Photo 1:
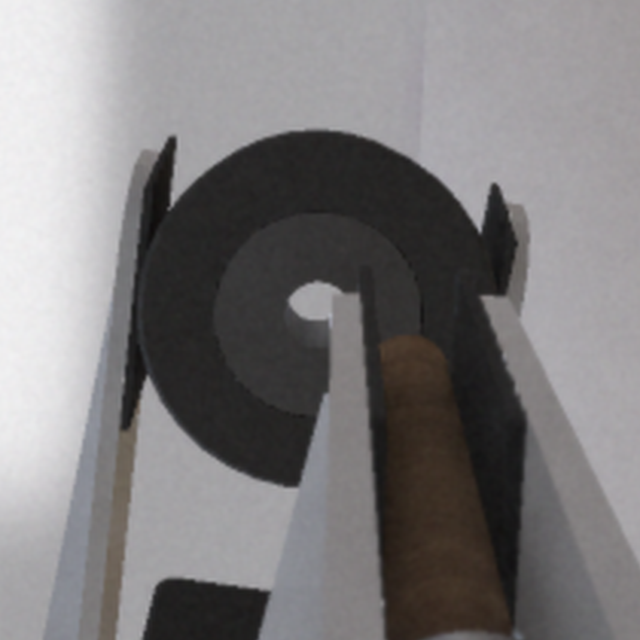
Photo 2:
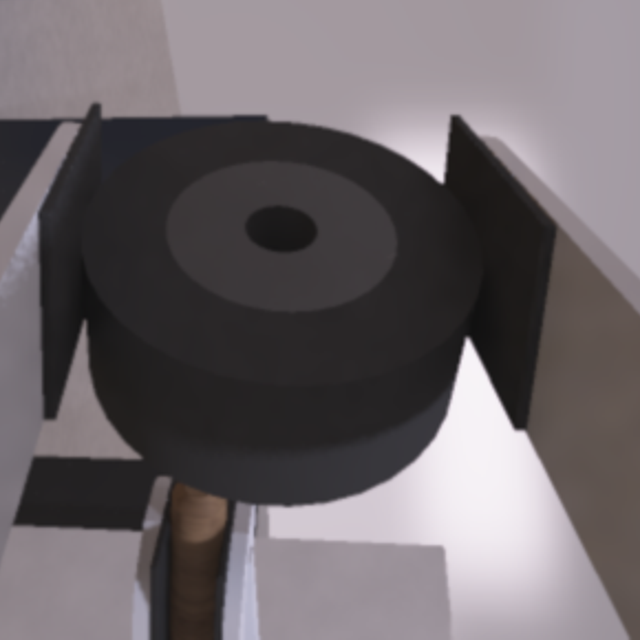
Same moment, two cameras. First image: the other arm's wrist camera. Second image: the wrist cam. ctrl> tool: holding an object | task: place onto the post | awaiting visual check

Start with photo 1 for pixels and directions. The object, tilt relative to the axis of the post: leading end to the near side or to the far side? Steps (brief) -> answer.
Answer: Leading end at (318, 315)
10 mm back along its center line: (317, 302)
If it were straight, that would be at (319, 291)
The difference has a component of 10.8 px to the far side
At about 7.12 px/mm, that's 10.8 / 7.12 = 1.5 mm
Its rear end leans asin(1.5 / 10) = 9° that way, so its leading end points to the near side
Answer: near side

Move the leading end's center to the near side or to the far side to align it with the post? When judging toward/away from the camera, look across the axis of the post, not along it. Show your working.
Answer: Photo 1: leading end at (318, 315), post at (406, 365)
Photo 2: leading end at (270, 346), post at (199, 486)
Let g be the gap along the axis, d the offset away from photo 1's camera, and s the offset to the right in photo 1
s ≈ -9.5 mm
In photo 1 it looks 7.9 mm out along the axis: 0.37 g - 0.93 d - 0.1 s = 7.9
In photo 2 it looks 16.4 mm out along the axis: 0.69 g - 0.7 d + 0.15 s = 16.4
Solving: g = 30.6 mm, d = 4.7 mm
Answer: near side

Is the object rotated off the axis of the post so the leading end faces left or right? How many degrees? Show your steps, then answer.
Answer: Leading end at (318, 315)
10 mm back along its center line: (317, 302)
If it were straight, that would be at (319, 291)
The difference has a component of 2.5 px left
At about 7.47 px/mm, that's 2.5 / 7.47 = 0.3 mm
Its rear end leans asin(0.3 / 10) = 2° that way, so its leading end points right
Answer: 2 deg right

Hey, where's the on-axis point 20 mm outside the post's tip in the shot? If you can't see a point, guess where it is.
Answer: (396, 303)

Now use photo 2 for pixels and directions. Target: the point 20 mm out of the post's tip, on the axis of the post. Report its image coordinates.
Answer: (203, 376)

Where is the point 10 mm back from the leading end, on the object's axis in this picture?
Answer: (275, 288)

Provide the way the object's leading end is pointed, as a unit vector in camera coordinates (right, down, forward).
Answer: [-0.04, 0.85, 0.52]

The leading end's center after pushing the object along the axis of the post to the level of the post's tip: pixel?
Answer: (258, 522)

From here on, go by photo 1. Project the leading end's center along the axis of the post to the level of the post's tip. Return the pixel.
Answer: (315, 410)
